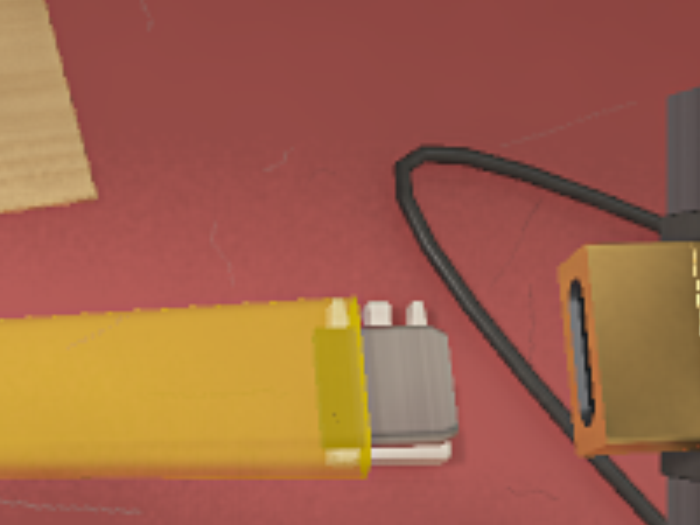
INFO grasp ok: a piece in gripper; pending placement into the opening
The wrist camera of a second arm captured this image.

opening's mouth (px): x=581, y=352
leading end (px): x=450, y=384
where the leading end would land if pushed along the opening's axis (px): x=563, y=379
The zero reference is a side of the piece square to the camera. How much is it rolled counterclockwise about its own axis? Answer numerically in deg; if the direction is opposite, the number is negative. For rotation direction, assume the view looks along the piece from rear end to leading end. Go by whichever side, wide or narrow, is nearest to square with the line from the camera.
+21
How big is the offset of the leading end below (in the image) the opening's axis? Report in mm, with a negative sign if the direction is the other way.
+2
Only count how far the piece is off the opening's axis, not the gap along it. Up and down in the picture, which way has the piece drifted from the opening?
Down
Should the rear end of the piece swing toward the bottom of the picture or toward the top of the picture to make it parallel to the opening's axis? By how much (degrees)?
down, 1°
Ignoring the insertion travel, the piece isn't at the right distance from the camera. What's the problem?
It's too far from the camera.
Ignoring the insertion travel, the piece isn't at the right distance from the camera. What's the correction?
Bring it closer to the camera.
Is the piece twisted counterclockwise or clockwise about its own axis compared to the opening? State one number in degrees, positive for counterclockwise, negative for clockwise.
+11
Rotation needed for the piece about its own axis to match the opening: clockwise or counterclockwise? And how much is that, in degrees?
clockwise, 11°
